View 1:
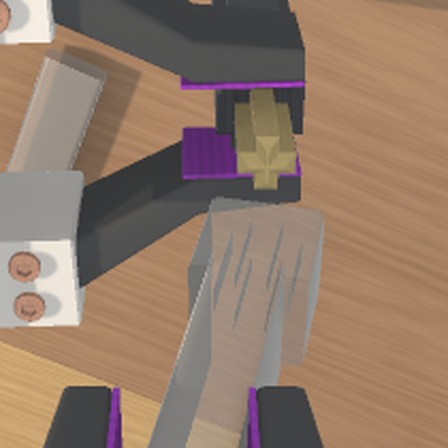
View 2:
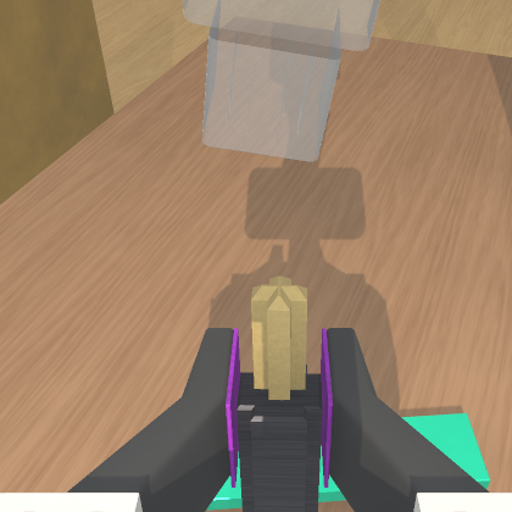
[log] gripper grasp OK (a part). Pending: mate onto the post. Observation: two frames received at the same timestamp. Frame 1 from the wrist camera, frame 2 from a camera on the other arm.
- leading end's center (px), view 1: (266,246)
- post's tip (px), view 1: (267,168)
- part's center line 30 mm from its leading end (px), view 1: (218,416)
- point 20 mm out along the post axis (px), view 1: (275,234)
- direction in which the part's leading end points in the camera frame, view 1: [0.22, -0.67, 0.71]
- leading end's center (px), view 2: (263,122)
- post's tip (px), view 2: (279,285)
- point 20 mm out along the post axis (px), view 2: (278,164)
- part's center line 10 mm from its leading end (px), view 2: (274,49)
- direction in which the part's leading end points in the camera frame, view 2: [-0.15, 0.67, 0.73]
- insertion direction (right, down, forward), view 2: [0.00, 0.82, 0.57]
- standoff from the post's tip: 26 mm
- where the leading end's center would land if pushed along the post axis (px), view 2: (266,291)
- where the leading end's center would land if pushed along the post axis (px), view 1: (257,156)
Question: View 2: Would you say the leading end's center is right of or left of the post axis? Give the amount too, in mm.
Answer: left, 2 mm
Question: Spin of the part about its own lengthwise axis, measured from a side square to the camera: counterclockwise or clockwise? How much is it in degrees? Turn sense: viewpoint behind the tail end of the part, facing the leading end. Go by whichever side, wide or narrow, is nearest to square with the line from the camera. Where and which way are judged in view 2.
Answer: counterclockwise, 1°
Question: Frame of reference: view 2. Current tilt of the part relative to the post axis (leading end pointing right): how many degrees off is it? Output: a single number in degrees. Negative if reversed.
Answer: -8
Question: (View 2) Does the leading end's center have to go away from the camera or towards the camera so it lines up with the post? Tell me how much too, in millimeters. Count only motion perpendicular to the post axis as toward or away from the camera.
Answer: away, 1 mm
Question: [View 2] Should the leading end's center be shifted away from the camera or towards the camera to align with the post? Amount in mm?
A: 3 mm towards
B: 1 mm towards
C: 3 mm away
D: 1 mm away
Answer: D
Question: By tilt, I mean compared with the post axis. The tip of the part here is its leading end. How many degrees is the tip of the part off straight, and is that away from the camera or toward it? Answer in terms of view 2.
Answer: 13°, away from the camera
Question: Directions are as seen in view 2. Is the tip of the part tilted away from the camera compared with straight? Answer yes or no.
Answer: yes
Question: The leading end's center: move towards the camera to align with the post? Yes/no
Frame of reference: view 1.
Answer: no
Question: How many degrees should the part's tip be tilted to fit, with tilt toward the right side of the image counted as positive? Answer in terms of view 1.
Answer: -14°
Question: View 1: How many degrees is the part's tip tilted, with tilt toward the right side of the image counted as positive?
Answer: 14°
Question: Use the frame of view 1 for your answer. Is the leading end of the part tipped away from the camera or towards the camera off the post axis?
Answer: towards
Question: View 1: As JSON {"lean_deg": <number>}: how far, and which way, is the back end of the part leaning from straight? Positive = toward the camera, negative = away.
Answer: {"lean_deg": -7}
